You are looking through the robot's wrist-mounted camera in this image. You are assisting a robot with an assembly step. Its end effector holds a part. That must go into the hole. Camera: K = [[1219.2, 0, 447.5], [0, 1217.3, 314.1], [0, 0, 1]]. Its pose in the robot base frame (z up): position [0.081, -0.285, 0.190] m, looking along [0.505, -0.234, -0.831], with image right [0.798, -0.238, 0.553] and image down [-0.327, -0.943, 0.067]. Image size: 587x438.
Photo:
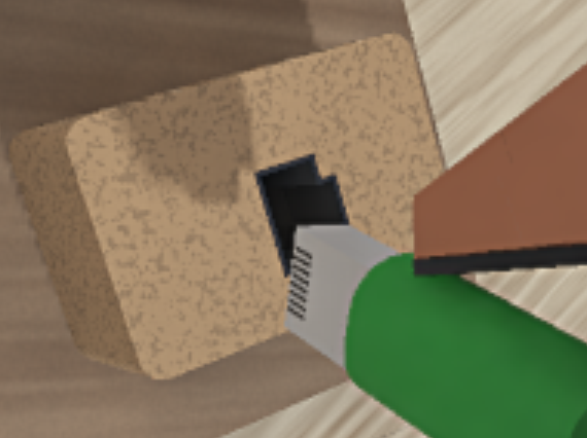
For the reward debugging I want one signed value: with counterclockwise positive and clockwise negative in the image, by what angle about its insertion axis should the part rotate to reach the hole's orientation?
17°

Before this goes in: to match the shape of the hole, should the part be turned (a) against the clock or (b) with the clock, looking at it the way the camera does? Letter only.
a

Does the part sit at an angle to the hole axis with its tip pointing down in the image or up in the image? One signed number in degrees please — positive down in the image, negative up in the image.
-16
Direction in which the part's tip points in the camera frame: [-0.60, -0.35, 0.72]
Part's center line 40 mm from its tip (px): (553, 422)

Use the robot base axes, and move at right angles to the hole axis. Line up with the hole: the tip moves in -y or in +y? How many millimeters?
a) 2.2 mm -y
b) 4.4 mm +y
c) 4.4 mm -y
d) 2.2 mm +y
b
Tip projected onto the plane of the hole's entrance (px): (250, 269)

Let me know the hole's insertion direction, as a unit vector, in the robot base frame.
[0.00, 0.00, -1.00]

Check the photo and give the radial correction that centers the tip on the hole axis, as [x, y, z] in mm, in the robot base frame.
[8.4, 4.4, 0.0]

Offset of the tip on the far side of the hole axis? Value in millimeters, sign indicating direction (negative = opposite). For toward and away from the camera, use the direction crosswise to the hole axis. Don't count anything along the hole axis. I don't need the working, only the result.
-6.5

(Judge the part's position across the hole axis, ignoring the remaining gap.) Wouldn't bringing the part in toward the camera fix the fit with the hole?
No

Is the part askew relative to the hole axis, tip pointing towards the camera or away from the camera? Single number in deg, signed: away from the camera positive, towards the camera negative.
-6

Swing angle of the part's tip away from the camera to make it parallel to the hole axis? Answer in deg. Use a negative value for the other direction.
6
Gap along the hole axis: 17.2 mm
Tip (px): (314, 274)
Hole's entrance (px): (299, 215)

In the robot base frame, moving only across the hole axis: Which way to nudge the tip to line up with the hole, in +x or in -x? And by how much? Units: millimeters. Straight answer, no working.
+x, 8.4 mm
